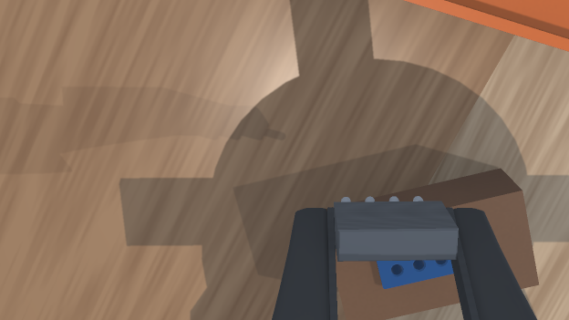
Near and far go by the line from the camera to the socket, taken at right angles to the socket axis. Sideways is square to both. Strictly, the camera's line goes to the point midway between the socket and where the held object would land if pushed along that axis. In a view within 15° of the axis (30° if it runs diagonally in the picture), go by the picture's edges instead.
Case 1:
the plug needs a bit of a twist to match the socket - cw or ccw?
ccw

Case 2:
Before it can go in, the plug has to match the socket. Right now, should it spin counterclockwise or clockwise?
counterclockwise

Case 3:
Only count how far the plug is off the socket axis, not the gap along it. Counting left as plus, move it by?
-5 mm

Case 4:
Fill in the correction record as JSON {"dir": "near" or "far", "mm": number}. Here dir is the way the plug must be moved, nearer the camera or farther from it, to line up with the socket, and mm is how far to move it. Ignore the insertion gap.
{"dir": "far", "mm": 20}
